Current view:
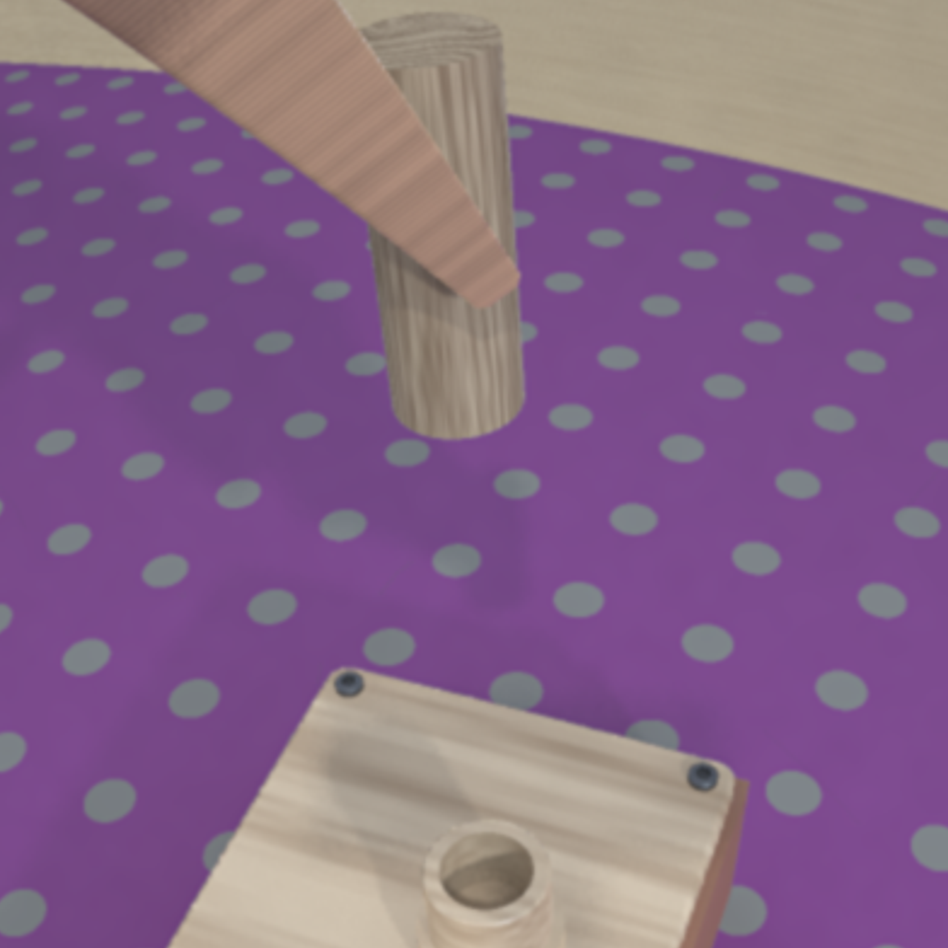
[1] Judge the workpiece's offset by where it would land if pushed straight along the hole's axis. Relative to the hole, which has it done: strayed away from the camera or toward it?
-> away
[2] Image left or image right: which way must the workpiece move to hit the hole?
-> Image left
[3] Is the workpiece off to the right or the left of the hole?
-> It's off to the right.
